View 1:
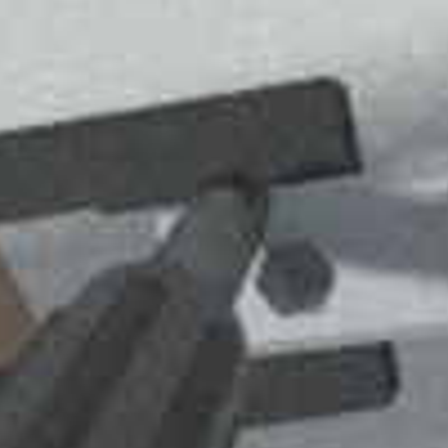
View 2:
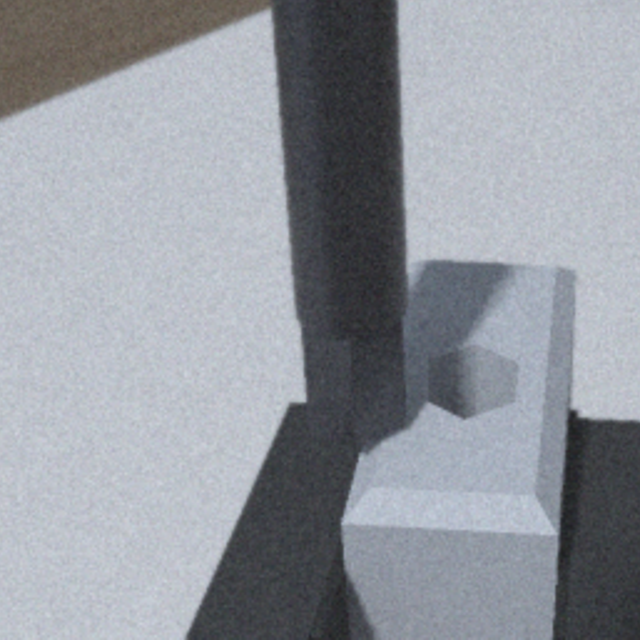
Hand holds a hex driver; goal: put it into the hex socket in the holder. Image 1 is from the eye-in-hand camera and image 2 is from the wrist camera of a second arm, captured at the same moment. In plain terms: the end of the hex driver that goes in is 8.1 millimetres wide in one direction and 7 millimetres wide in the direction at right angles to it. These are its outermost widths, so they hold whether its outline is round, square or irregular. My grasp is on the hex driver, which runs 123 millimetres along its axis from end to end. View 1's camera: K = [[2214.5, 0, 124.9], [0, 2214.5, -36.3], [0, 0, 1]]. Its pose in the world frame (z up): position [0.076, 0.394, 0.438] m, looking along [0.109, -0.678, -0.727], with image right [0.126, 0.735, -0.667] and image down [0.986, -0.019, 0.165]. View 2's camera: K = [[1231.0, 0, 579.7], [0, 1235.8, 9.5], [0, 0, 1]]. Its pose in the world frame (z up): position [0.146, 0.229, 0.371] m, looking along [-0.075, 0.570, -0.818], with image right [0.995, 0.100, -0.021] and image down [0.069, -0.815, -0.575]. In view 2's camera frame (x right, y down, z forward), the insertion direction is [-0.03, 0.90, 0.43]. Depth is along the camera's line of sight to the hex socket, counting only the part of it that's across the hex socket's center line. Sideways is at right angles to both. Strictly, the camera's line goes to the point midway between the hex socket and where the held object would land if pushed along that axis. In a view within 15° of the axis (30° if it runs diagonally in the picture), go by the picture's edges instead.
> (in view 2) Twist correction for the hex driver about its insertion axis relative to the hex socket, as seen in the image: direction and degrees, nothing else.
clockwise 9°
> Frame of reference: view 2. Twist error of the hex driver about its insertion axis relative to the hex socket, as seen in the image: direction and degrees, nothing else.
counterclockwise 9°
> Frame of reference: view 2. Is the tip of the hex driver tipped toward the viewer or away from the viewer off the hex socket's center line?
Toward
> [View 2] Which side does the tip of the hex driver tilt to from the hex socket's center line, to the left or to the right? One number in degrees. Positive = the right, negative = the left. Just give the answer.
0
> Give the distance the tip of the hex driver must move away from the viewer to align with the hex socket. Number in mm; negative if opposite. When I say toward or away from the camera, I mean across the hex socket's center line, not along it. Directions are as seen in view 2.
3
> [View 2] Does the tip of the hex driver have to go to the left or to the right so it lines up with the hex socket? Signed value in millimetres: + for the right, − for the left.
9
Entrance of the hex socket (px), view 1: (294, 278)
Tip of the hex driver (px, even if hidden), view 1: (233, 206)
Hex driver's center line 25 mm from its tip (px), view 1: (198, 271)
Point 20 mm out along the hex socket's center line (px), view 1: (262, 340)
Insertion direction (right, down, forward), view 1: [0.22, -0.13, 0.97]
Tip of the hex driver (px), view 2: (358, 415)
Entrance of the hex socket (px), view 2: (470, 380)
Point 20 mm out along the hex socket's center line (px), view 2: (468, 164)
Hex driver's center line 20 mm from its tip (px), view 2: (345, 184)
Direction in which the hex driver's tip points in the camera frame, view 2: [-0.02, 0.92, 0.38]
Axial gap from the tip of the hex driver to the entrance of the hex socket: 0 mm
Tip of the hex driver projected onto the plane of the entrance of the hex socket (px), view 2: (358, 418)
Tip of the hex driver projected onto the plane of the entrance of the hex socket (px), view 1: (233, 205)
